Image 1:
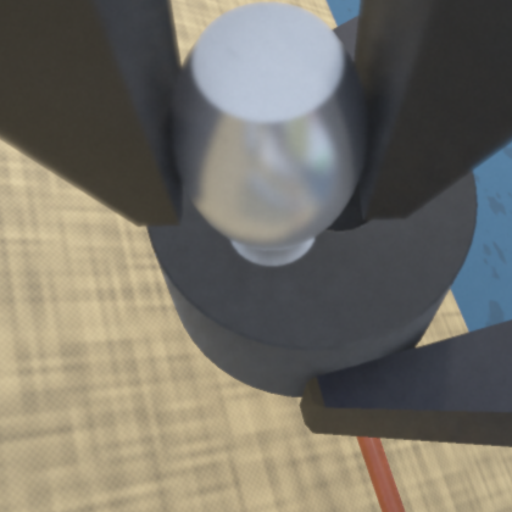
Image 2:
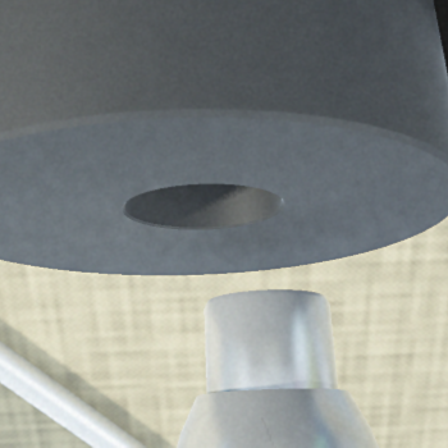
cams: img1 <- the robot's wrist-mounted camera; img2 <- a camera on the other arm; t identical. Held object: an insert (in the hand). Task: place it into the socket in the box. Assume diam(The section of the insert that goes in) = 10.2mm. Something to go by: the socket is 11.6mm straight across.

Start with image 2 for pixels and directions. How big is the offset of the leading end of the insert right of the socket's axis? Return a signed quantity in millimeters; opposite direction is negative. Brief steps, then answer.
Tip at [266, 300], socket at [203, 208]
Gap along the axis ≈ 5.0 mm
Pushed straight in, it lands at [262, 239]
Its miss has a component of 57.0 px right
Scale that way ≈ 12.64 px/mm
Offset = 57.0 / 12.64 = 4.5 mm
So: 4.5
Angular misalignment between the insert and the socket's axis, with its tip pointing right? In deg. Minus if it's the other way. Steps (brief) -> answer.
Tip at [266, 300]
10 mm back along its center line: [275, 435]
If it were straight, that would be at [275, 435]
The difference has a component of 0.0 px left
At about 13.17 px/mm, that's 0.0 / 13.17 = 0.0 mm
Its back end leans asin(0.0 / 10) = 0° that way
So: 0
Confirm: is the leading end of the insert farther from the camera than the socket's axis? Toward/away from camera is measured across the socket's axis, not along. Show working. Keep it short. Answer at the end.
Image 2: tip at [266, 300], socket at [203, 208]
Image 1: tip at [272, 226], socket at [337, 188]
Let g be the gap along the axis, d the offset away from image 2's camera, and s the offset to the right in image 2
s ≈ 4.5 mm
In image 2 it looks 7.5 mm out along the axis: 0.96 g + 0.28 d - 0.01 s = 7.5
In image 1 it looks -6.7 mm across the axis (right is positive): -0.88 d + 0.47 s = -6.7
Solving: g = 4.9 mm, d = 10.0 mm
So: yes
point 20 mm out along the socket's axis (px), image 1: [350, 95]
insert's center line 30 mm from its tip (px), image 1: [267, 63]
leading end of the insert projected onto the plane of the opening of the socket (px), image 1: [273, 243]
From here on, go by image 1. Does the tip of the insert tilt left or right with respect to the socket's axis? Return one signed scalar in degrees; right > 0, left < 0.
0
